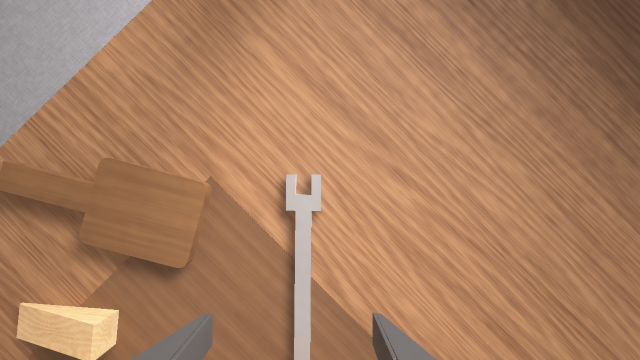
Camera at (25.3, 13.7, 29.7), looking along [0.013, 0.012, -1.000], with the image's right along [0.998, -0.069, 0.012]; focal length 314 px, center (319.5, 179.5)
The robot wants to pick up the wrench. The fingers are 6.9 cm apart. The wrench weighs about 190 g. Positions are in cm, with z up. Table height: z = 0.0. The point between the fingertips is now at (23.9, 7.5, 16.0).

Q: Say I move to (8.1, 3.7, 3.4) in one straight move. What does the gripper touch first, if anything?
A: Nothing

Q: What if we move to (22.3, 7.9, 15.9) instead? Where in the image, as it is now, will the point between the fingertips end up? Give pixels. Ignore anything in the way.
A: (256, 320)

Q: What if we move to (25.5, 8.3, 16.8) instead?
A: (330, 313)
